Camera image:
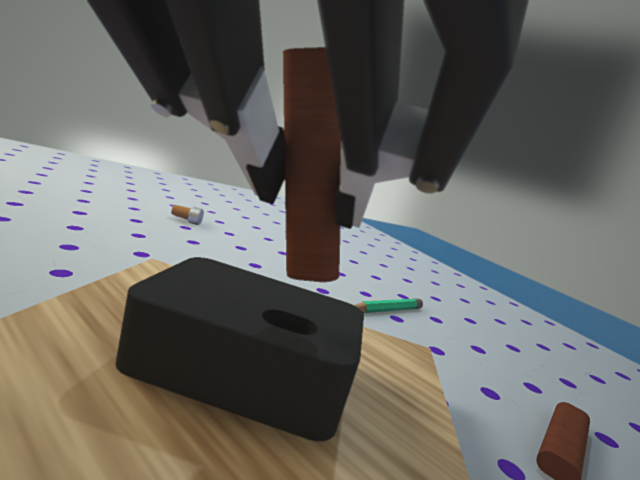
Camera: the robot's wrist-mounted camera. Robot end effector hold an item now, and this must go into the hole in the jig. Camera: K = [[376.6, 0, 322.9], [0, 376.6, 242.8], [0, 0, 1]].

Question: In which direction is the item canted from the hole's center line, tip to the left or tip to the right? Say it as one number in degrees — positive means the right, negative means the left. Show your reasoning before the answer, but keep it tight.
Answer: Tip at (312, 275)
50 mm back along its center line: (313, 120)
If it were straight, that would be at (355, 126)
The difference has a component of 41.8 px to the left
At about 3.27 px/mm, that's 41.8 / 3.27 = 12.8 mm
Its tail end leans asin(12.8 / 50) = 15° that way, so its tip points to the right
Answer: 15
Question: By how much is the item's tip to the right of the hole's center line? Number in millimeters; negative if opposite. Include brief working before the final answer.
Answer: Tip at (312, 275), hole at (290, 321)
Gap along the axis ≈ 17.9 mm
Pushed straight in, it lands at (299, 322)
Its miss has a component of 8.9 px to the right
Scale that way ≈ 2.88 px/mm
Offset = 8.9 / 2.88 = 3.1 mm
Answer: 3.1
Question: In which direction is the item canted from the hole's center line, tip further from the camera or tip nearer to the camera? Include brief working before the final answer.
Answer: If it were straight, the item would be seen about 72° from end-on
It's seen about 69° from end-on
Its tail end leans 72 - 69 = 3° nearer to the camera, so its tip points further from the camera
Answer: further
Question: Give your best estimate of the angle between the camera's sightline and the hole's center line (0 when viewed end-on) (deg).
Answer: 65°
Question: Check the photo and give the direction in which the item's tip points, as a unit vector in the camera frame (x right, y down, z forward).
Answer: [-0.01, 0.96, 0.28]
